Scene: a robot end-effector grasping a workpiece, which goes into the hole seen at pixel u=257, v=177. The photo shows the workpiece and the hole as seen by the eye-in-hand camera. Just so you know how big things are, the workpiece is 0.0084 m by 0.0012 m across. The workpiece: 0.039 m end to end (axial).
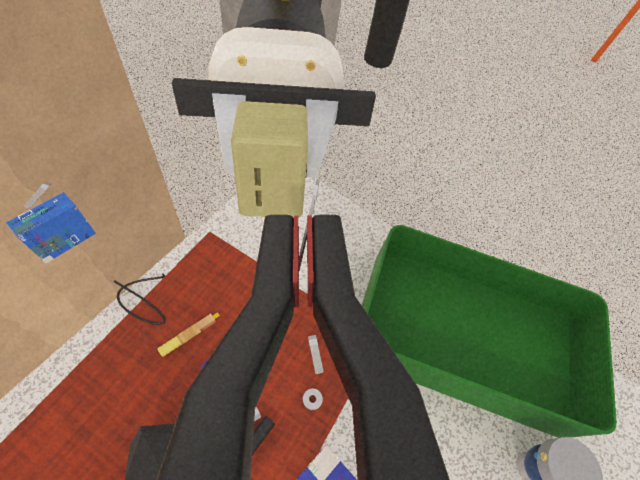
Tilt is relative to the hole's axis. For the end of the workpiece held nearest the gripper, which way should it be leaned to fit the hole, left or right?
right
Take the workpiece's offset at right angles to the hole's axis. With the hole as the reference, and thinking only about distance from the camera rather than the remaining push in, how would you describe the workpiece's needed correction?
Further from the camera
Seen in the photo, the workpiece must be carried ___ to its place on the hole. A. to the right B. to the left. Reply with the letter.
B
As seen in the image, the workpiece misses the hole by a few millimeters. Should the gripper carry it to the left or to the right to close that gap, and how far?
To the left, 23.4 mm
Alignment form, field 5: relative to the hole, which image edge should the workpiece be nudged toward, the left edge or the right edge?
Left edge
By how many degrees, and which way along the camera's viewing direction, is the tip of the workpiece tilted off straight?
7° away from the camera
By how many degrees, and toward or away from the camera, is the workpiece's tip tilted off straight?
7 degrees, away from the camera.
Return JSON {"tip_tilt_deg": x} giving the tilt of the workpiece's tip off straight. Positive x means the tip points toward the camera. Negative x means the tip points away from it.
{"tip_tilt_deg": -7}
